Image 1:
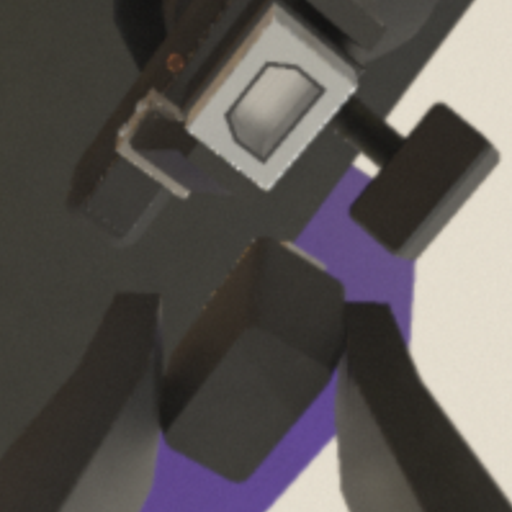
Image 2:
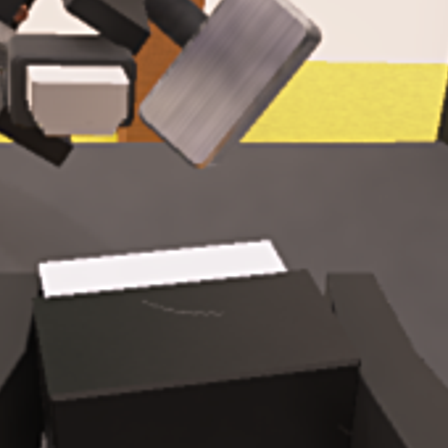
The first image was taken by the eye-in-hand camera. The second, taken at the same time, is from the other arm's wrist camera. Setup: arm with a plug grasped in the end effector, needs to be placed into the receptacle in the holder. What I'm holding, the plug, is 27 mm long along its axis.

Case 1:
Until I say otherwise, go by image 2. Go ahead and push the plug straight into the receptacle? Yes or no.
No. Roll the plug 5° clockwise, as seen from its rear end. Then guide it straight in.
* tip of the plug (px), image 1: (259, 292)
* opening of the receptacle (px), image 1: (270, 108)
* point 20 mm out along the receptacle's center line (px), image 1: (268, 148)
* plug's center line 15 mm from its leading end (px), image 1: (252, 351)
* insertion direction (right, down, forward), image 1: [0.01, -0.57, 0.82]
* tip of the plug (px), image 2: (80, 109)
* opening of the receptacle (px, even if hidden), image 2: (156, 323)
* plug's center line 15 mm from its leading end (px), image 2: (70, 82)
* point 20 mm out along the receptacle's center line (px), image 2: (129, 245)
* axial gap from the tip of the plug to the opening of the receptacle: 70 mm
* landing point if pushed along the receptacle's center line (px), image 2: (152, 322)
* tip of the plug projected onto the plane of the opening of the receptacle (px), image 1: (269, 111)
